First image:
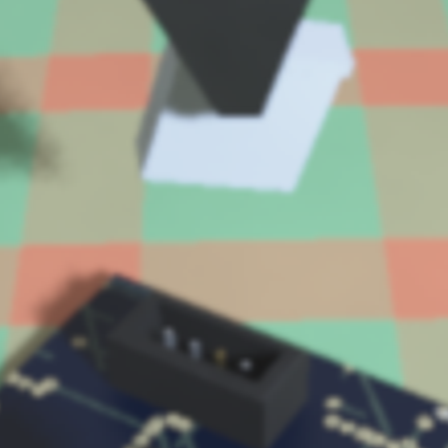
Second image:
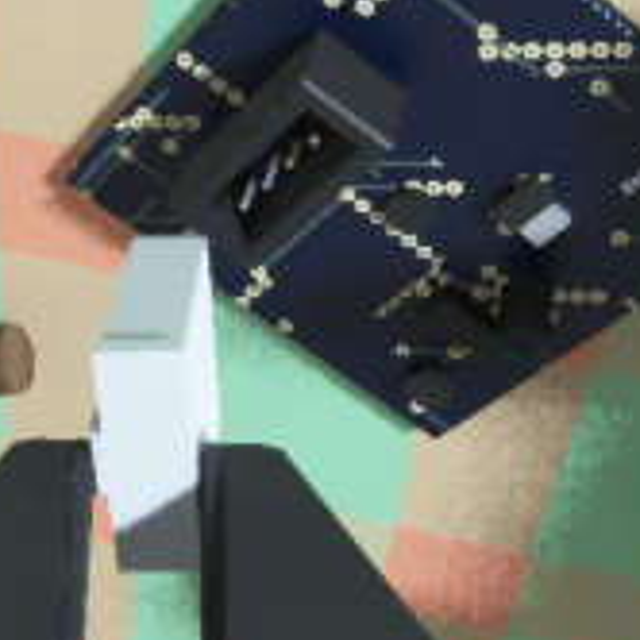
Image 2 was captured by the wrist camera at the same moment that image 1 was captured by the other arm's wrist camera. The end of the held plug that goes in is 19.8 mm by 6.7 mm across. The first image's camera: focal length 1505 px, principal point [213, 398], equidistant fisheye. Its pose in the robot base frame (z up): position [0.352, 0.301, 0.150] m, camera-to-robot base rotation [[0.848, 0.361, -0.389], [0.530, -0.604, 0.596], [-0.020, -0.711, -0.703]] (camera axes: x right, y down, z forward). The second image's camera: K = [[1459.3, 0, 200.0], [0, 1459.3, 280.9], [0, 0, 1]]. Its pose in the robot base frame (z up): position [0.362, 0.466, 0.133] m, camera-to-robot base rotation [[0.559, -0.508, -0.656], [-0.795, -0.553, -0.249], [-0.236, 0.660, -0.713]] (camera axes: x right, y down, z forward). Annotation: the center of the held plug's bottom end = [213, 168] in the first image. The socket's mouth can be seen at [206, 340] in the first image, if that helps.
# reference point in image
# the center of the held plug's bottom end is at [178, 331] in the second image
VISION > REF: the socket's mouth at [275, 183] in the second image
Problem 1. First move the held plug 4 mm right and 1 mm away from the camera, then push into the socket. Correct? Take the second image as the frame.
No. Tilt the held plug's back end 4.4° left and 17.0° away from the camera, pivoting on its leading end. Turn it 41.6° clockwise, as seen from its back end. Then make that move, and guide it straight in.

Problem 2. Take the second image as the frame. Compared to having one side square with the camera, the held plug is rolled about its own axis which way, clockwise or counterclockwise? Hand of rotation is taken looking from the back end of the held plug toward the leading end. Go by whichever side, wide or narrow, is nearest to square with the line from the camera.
counterclockwise

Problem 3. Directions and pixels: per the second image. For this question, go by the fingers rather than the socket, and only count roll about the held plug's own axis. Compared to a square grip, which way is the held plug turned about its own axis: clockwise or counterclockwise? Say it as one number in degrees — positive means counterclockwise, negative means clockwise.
6.3
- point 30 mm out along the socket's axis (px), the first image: [201, 160]
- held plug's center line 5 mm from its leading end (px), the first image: [223, 139]
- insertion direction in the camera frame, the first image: [0.02, 0.71, 0.70]
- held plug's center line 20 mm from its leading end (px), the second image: [153, 450]
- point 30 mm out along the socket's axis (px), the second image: [210, 382]
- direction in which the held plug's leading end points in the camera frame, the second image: [0.09, -0.46, 0.88]
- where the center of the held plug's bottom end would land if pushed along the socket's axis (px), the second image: [237, 165]
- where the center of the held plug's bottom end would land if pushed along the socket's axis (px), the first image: [217, 319]

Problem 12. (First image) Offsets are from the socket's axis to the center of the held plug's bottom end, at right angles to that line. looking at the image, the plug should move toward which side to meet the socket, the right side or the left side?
the left side

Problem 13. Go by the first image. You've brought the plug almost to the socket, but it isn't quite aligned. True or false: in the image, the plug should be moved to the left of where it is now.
True
